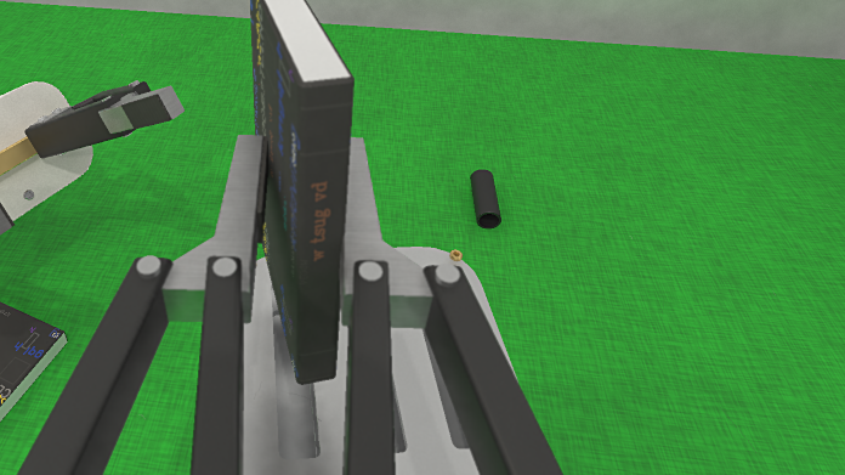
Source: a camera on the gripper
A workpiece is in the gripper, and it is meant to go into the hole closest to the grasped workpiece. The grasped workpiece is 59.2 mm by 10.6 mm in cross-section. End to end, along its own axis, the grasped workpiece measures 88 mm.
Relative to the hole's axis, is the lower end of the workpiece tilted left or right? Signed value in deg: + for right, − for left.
0
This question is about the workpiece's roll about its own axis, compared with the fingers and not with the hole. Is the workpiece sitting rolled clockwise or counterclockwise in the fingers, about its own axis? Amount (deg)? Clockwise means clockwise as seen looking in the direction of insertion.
Counterclockwise, 14°
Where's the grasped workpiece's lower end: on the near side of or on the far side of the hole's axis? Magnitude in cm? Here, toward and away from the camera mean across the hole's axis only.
Far side, 0.5 cm
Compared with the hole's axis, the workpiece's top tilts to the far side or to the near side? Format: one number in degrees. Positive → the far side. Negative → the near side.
+4
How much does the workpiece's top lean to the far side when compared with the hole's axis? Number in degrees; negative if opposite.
+4
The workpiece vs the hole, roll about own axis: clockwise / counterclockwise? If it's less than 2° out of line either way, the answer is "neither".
Counterclockwise
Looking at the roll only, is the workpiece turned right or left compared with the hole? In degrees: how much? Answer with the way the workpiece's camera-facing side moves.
Right, 9°
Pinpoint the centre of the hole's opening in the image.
(293, 359)
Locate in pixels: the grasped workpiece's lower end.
(292, 295)
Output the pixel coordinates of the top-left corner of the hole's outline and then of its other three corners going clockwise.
(271, 282), (304, 280), (321, 457), (279, 460)
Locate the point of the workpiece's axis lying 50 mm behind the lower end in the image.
(292, 157)
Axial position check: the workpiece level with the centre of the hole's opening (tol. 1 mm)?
No
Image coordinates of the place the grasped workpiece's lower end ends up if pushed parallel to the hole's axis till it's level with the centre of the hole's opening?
(292, 343)
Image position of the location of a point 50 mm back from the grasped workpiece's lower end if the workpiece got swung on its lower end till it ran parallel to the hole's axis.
(294, 166)
